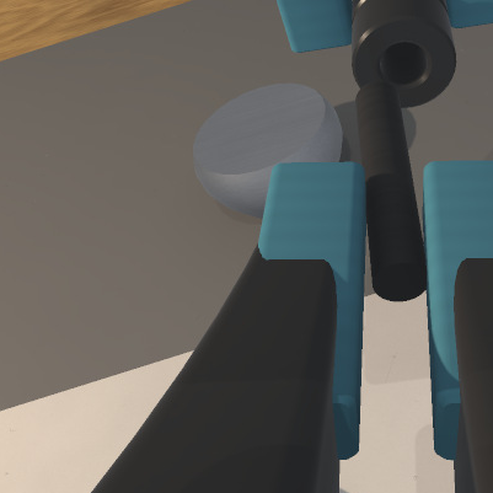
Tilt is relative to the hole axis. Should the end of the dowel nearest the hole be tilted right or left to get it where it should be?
right
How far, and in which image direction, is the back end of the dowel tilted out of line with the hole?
3° to the right
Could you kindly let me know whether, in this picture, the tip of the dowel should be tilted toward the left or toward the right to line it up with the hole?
The tip should be tilted toward the right.
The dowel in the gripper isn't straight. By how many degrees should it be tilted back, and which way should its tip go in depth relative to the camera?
2°, tip away from the camera
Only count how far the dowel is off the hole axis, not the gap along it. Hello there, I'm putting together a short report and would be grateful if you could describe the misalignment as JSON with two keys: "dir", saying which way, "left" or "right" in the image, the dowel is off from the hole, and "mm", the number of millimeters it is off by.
{"dir": "left", "mm": 4}
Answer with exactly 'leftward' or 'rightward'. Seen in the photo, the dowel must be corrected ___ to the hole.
rightward
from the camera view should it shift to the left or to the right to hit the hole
to the right
